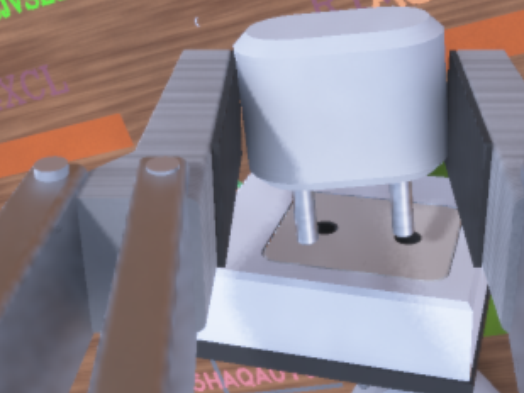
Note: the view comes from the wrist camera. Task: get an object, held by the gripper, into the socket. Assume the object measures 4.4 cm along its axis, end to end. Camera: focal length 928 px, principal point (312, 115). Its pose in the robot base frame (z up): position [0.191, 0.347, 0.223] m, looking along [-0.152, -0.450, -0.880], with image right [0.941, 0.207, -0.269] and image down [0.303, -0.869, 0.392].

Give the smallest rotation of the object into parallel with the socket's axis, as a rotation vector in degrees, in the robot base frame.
[2, 1, -5]
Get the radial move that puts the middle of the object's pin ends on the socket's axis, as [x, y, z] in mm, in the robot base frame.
[-2.6, -0.6, -20.9]
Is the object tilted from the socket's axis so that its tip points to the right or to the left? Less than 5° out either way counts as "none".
none
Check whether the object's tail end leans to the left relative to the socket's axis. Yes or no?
Yes
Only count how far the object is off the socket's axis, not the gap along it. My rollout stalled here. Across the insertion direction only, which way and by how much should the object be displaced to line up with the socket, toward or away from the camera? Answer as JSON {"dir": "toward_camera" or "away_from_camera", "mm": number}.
{"dir": "away_from_camera", "mm": 20.9}
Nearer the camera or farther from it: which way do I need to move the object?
Farther from it.
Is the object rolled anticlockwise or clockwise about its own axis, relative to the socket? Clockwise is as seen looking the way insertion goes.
Anticlockwise
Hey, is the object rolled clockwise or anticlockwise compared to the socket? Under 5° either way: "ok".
Anticlockwise
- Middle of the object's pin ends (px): (355, 237)
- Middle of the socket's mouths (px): (365, 232)
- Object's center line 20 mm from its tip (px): (347, 143)
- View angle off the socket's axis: 59°
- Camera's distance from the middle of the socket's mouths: 21.0 cm
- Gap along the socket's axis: 11.4 mm
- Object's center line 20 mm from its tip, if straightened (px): (354, 146)
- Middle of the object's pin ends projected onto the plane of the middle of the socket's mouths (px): (356, 285)
